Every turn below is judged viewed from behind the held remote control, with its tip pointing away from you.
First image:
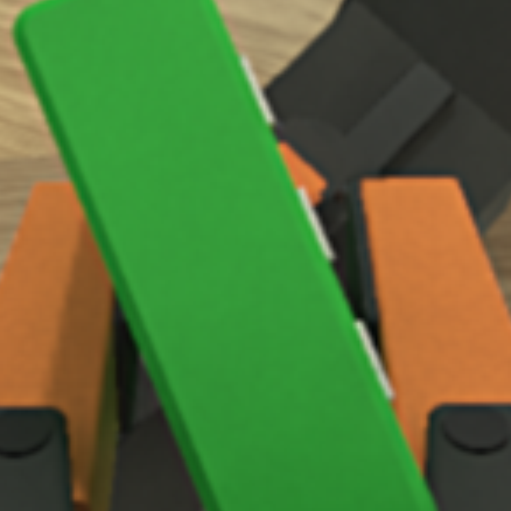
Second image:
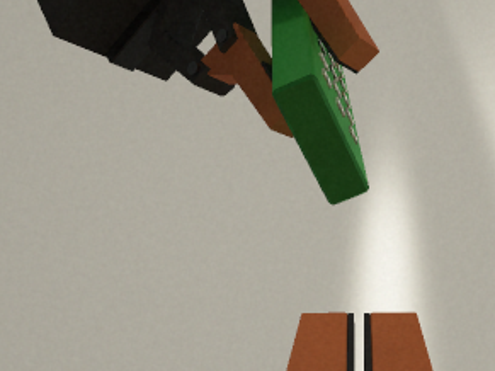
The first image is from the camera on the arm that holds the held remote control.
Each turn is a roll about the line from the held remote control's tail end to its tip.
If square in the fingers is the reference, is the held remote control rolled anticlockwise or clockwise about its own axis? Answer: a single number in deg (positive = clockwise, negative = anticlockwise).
-22.9
